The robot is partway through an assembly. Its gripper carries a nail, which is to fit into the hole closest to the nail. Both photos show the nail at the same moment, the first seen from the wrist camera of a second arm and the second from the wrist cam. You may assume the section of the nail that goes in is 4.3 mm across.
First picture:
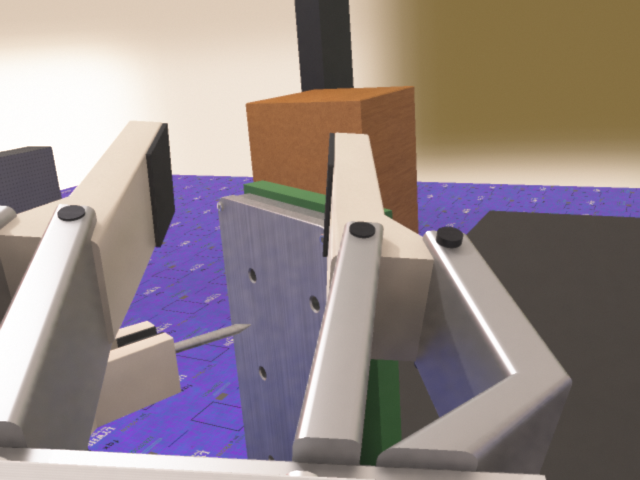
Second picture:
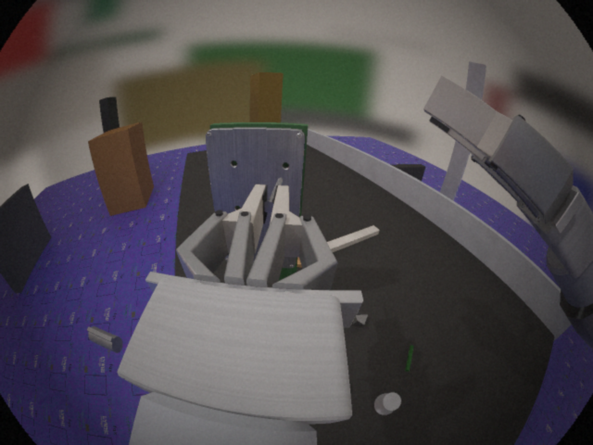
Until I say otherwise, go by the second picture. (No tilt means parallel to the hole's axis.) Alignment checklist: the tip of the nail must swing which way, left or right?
left

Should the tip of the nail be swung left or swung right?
It should be swung left.

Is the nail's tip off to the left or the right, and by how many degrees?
The right, 2°
